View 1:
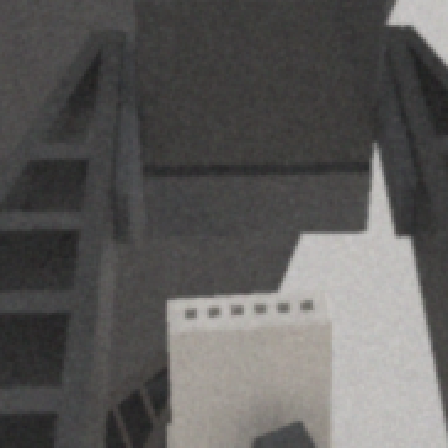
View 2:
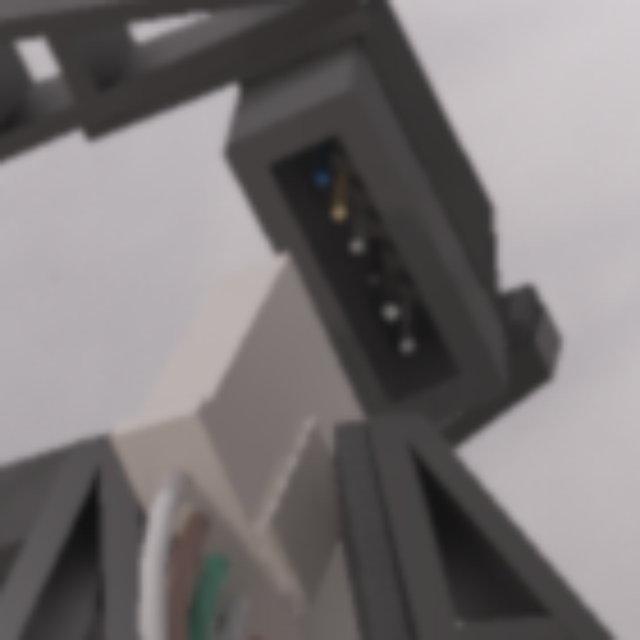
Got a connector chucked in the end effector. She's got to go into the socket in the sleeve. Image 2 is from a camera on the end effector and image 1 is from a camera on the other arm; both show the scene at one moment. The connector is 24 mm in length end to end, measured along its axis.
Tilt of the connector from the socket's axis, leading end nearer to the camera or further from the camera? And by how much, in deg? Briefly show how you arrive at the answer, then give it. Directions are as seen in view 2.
Leading end at (315, 393)
20 mm back along its center line: (245, 545)
If it were straight, that would be at (299, 531)
The difference has a component of 23.9 px further from the camera
At about 14.7 px/mm, that's 23.9 / 14.7 = 1.6 mm
Its tail end leans asin(1.6 / 20) = 5° that way, so its leading end points nearer to the camera
Final answer: 5° nearer
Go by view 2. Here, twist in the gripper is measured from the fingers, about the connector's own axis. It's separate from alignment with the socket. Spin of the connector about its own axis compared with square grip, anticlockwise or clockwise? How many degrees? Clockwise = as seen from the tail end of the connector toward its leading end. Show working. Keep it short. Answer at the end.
Across its leading end, its midline runs from (254, 262) to (374, 523)
Square in the fingers, that would run from (307, 256) to (321, 527)
So it's rolled about 22° anticlockwise
Final answer: 22° anticlockwise
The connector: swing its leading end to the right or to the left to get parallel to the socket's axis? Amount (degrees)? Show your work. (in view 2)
Leading end at (315, 393)
20 mm back along its center line: (245, 545)
If it were straight, that would be at (299, 531)
The difference has a component of 52.1 px to the left
At about 15.99 px/mm, that's 52.1 / 15.99 = 3.3 mm
Its tail end leans asin(3.3 / 20) = 9° that way, so its leading end points to the right
Final answer: 9° left
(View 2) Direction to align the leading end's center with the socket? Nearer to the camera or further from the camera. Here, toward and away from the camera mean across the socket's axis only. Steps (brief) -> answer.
View 2: leading end at (315, 393), socket at (364, 270)
View 1: leading end at (248, 309), socket at (254, 194)
Let g be the gap along the axis, d the offset away from view 2's camera, and s the offset to the right in view 2
s ≈ -2.8 mm
In view 2 it looks 8.9 mm out along the axis: 0.37 g + 0.93 d + 0.02 s = 8.9
In view 1 it looks 14.0 mm out along the axis: 0.62 g + 0.45 d - 0.64 s = 14.0
Solving: g = 17.9 mm, d = 2.5 mm
Final answer: Nearer
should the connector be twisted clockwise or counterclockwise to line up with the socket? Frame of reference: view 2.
counterclockwise
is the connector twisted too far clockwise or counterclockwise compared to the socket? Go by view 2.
clockwise
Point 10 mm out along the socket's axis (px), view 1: (253, 246)
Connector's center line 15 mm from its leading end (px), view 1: (250, 396)
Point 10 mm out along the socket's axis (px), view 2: (360, 322)
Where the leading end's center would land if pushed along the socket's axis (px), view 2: (326, 295)
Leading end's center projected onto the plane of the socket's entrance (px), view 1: (250, 219)
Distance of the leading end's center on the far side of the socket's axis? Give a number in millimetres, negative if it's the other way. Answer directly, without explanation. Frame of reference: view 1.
-3.6
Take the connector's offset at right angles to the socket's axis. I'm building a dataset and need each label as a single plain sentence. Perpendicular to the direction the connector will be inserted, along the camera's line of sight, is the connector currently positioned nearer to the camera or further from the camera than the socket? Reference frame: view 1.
It is positioned nearer to the camera.
